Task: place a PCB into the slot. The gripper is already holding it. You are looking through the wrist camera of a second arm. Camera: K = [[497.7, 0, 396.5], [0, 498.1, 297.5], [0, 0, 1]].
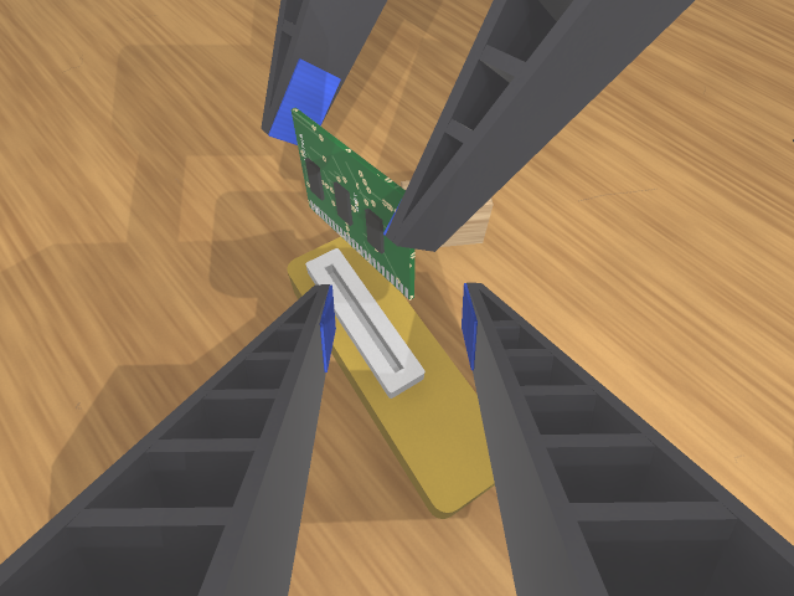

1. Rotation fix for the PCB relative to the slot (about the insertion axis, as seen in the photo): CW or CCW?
CW
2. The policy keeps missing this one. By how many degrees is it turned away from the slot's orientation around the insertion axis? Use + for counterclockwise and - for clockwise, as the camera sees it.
6°
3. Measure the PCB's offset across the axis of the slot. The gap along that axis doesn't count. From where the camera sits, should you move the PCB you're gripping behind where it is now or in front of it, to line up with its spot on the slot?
Behind
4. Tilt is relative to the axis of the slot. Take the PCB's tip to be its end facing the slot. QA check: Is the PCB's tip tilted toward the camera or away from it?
The tip is tilted 10° toward the camera.
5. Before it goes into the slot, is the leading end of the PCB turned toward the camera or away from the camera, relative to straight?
toward
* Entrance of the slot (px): [361, 314]
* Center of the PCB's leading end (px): [357, 249]
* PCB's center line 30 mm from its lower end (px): [348, 159]
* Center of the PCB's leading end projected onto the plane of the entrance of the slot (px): [363, 319]
